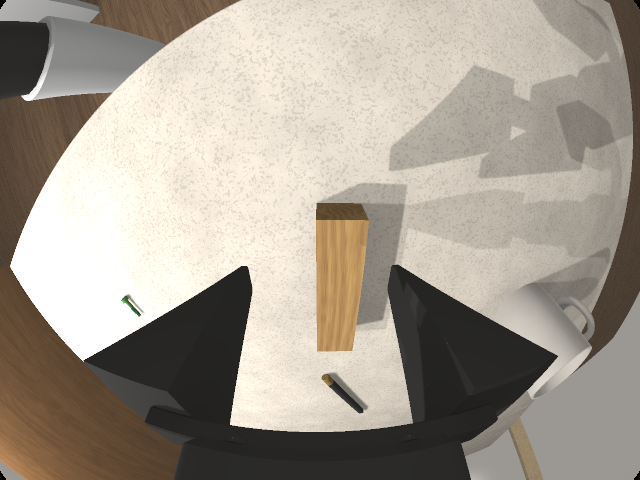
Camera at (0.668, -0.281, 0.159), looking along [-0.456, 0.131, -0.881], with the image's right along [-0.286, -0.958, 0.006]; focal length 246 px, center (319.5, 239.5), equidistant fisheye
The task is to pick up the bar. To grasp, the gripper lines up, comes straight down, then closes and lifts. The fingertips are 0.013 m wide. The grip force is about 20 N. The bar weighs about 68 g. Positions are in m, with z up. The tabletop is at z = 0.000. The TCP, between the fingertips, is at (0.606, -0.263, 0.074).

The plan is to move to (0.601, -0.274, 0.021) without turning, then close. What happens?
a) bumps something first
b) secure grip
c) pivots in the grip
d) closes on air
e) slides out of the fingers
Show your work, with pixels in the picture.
Open fingertips: (288, 227) and (385, 227)
Their height above the table: 0.021 m
Way in: clear.
The fingers overlap it by 0.009 m from their tips.
Width at the pads: 0.030 m
Once gripped, the pads press on it head-on.
Weight: about 68 g
Center of mass: (337, 287), 0.053 m horizontally from the middle of where it's gripped
The pads can hold that.
Answer: b

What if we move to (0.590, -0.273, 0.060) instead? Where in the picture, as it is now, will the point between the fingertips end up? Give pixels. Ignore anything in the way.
(346, 279)

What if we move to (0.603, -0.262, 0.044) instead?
(319, 248)
